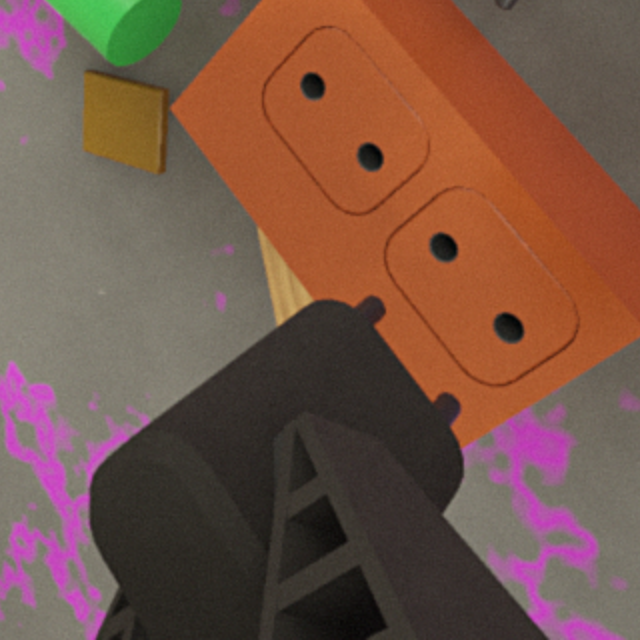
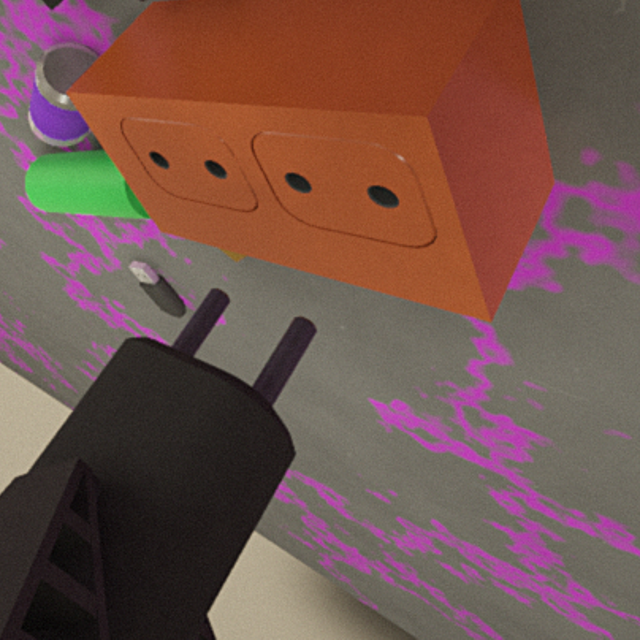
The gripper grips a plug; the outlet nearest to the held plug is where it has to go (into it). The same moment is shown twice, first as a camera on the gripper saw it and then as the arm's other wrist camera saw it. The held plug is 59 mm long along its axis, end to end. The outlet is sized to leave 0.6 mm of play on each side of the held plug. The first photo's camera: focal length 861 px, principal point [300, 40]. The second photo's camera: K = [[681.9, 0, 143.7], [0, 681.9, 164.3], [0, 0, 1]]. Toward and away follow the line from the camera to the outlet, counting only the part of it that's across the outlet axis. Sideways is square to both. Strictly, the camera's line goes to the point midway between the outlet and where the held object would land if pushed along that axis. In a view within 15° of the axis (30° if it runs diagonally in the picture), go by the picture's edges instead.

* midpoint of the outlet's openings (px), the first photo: [475, 287]
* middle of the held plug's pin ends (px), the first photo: [412, 354]
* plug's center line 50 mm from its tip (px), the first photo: [234, 542]
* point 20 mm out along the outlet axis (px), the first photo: [435, 330]
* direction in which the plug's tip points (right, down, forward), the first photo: [0.52, -0.13, 0.84]
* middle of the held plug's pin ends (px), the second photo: [261, 307]
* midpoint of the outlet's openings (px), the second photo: [338, 189]
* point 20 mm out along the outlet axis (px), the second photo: [289, 266]
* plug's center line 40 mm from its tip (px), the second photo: [131, 509]
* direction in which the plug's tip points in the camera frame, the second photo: [0.58, -0.70, 0.42]
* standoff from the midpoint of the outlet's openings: 29.8 mm
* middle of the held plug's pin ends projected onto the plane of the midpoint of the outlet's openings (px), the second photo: [337, 189]
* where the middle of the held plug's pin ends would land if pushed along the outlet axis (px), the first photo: [475, 286]

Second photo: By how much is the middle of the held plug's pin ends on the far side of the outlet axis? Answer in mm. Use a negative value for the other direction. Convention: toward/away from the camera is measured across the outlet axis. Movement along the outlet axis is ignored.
0.1

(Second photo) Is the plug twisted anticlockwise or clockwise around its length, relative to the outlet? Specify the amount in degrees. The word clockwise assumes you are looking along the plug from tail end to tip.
0°
